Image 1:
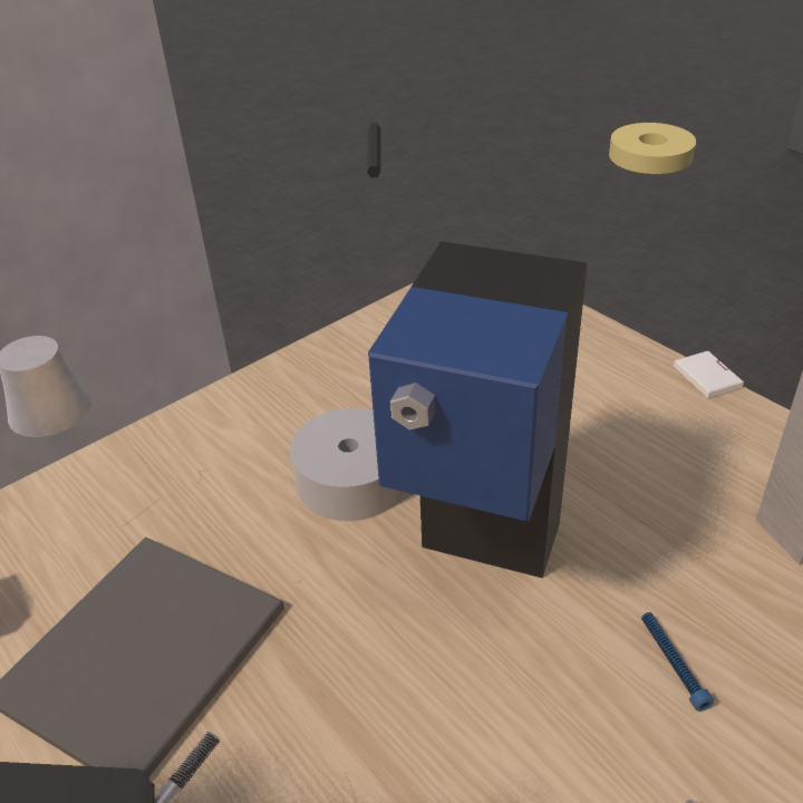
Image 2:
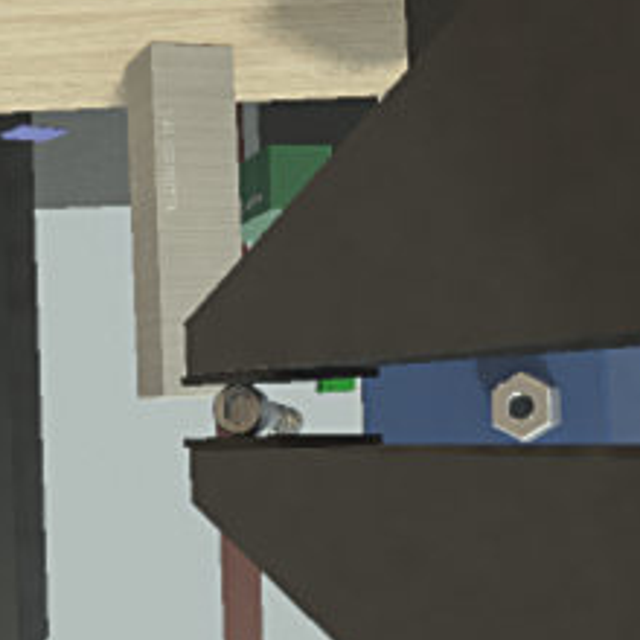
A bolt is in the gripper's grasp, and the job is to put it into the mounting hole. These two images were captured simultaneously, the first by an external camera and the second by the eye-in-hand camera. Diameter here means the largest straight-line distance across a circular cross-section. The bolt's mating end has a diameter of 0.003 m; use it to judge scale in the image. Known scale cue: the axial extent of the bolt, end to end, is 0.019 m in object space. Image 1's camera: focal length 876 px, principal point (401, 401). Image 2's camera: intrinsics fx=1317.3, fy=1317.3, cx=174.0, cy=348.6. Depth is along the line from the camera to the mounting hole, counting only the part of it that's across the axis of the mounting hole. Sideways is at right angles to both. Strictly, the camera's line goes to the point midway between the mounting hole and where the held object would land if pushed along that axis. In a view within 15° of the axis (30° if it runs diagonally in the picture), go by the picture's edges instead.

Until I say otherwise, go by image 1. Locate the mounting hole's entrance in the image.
(408, 414)
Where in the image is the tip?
(214, 736)
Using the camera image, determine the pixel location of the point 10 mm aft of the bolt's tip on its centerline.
(173, 786)
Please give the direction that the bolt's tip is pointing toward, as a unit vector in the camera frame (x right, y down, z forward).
[0.54, -0.61, 0.58]
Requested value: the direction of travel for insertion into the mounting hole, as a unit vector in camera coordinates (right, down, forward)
[0.35, -0.61, 0.71]
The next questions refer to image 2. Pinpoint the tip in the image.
(289, 421)
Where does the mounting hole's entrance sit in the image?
(520, 406)
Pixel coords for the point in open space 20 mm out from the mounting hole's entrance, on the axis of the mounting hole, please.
(481, 408)
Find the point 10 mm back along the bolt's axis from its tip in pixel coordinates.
(264, 415)
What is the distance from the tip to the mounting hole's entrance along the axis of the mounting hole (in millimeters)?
90 mm
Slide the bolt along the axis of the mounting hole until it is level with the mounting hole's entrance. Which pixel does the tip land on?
(536, 407)
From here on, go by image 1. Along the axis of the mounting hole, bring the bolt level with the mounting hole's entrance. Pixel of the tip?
(398, 411)
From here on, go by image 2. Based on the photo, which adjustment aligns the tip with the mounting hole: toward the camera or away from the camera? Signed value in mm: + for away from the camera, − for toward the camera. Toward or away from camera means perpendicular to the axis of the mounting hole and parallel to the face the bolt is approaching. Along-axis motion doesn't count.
3
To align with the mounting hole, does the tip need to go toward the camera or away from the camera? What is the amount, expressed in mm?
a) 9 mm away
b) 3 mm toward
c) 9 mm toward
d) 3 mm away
d
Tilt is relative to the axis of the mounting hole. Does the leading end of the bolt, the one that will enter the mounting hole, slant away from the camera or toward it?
away
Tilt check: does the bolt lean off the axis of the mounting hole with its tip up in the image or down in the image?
down
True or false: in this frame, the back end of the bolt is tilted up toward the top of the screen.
True
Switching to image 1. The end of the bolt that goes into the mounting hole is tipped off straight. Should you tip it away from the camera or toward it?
away
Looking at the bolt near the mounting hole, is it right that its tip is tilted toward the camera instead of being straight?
Yes
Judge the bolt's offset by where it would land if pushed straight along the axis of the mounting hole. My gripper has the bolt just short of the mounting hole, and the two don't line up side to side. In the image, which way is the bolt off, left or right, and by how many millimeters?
Left, 3 mm
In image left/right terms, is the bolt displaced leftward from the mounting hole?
Yes
